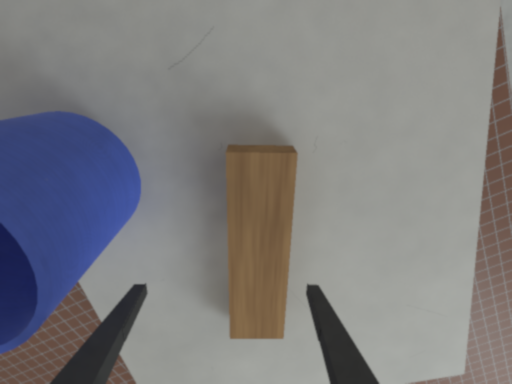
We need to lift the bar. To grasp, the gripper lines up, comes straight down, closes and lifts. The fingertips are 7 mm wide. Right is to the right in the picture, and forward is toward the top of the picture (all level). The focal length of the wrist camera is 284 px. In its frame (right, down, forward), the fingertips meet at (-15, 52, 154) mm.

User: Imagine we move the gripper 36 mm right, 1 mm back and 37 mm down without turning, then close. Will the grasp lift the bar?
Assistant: Yes

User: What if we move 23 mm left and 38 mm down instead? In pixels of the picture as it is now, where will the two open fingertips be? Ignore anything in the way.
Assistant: (130, 248) and (261, 249)

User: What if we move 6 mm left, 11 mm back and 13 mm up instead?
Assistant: (129, 323) and (297, 323)
